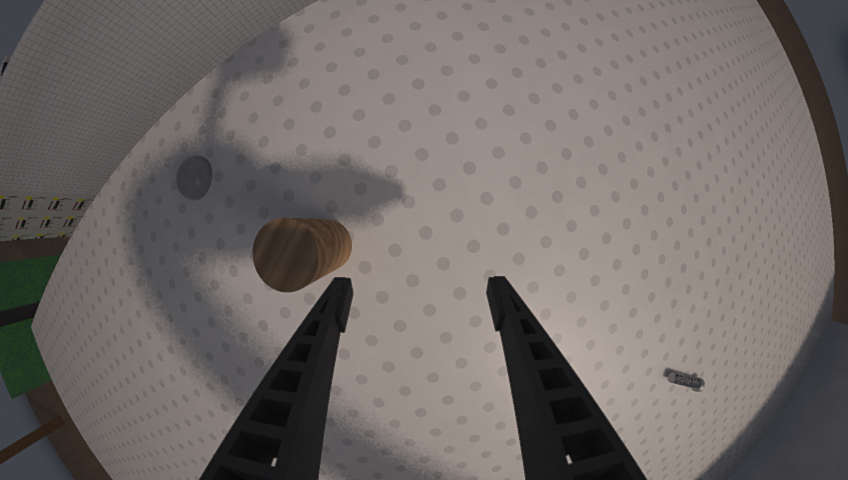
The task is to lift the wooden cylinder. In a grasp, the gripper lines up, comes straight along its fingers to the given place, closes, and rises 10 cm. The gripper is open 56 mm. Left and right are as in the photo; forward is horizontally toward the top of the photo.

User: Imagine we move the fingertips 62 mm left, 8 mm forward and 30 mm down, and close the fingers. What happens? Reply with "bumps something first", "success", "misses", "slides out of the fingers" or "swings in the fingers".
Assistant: success

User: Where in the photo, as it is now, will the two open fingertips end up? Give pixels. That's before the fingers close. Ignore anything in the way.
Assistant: [257, 256] and [352, 257]

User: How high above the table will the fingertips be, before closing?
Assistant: 52 mm
